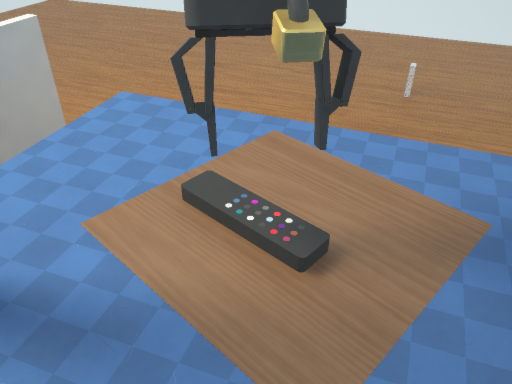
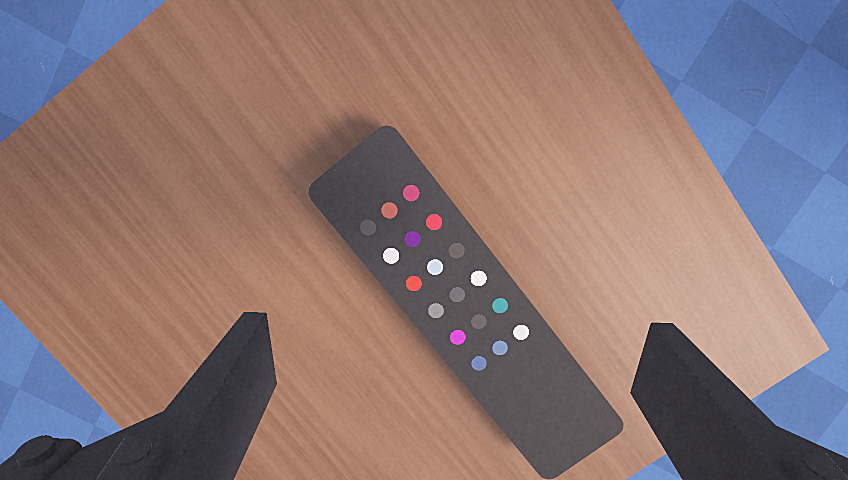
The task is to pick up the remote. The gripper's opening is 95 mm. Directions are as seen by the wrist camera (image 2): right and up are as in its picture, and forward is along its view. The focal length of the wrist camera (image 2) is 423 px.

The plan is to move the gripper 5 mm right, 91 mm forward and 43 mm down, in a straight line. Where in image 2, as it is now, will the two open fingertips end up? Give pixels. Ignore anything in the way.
(351, 391) and (552, 395)

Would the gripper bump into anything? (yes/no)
yes
